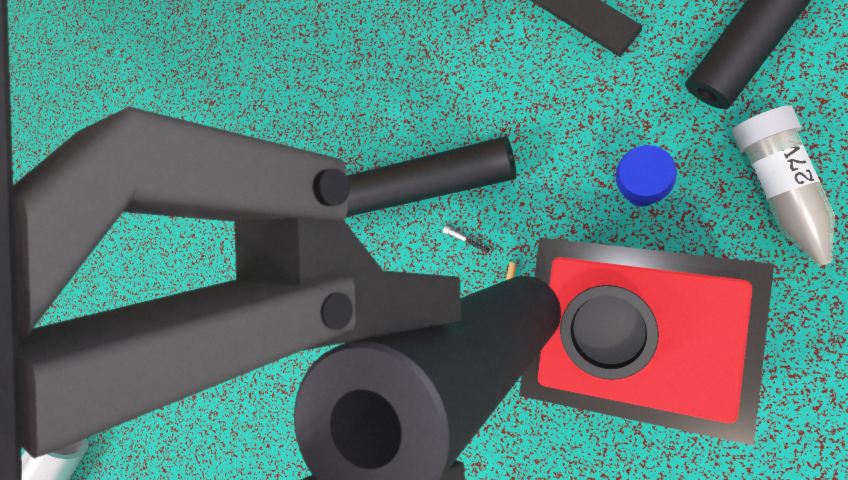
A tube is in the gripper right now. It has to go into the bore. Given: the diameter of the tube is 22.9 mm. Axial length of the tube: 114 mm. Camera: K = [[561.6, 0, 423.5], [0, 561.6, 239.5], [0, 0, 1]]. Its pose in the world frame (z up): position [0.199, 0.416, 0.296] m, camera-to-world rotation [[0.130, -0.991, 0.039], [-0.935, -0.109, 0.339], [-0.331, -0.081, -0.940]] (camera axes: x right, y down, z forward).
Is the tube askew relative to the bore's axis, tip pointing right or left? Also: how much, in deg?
right, 1.4 deg

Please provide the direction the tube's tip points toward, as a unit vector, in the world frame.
[0.10, -0.01, -0.99]

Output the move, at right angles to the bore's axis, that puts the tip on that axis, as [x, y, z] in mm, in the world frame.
[-3.3, -25.6, 0.0]

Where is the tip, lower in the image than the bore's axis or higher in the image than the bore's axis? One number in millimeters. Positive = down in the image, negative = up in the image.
-7

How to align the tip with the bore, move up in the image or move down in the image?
down

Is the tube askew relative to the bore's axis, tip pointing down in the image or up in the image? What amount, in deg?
up, 5.6 deg

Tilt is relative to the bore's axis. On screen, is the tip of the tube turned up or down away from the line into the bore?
up

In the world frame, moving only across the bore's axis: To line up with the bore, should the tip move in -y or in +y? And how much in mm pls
-y, 26 mm
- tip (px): (524, 311)
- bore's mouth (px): (608, 332)
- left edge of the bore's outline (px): (570, 331)
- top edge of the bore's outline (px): (607, 295)
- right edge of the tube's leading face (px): (561, 311)
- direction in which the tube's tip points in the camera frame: [0.35, -0.02, 0.94]
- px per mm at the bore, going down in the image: 3.1

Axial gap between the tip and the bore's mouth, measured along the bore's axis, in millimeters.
Hard to tell from nearly end-on: about 1 to 21 mm. A side view would help.
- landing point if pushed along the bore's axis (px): (530, 309)
